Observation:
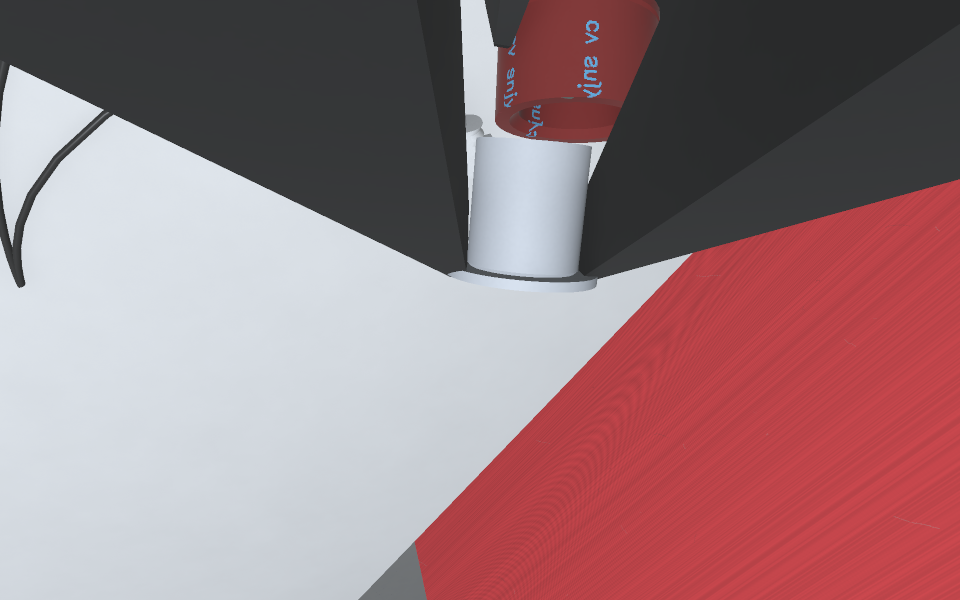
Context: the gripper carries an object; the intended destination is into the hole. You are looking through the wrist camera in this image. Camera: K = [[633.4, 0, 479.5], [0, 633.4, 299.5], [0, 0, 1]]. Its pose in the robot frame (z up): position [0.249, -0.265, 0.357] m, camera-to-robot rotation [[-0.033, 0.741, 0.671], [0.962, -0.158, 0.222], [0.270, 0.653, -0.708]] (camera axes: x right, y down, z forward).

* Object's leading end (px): (533, 142)
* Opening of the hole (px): (573, 122)
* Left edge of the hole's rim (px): (518, 122)
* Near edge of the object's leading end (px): (531, 139)
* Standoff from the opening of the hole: 8 mm
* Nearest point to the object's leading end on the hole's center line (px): (572, 156)
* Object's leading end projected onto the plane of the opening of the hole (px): (535, 105)

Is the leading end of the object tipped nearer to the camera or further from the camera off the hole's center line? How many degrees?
12° nearer

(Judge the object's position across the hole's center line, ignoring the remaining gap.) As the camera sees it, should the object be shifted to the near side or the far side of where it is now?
the far side

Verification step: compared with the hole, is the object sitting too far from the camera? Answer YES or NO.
NO

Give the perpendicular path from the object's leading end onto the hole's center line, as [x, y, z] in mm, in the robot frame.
[7.3, 11.4, -4.8]

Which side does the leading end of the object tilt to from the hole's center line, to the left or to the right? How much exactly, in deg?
3° right

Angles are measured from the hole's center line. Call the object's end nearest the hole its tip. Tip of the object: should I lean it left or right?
Left.

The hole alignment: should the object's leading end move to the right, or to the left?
Right

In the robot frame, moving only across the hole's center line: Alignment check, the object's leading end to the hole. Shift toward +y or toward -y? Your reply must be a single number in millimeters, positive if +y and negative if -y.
11

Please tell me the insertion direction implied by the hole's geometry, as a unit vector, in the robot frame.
[-0.74, 0.20, -0.64]
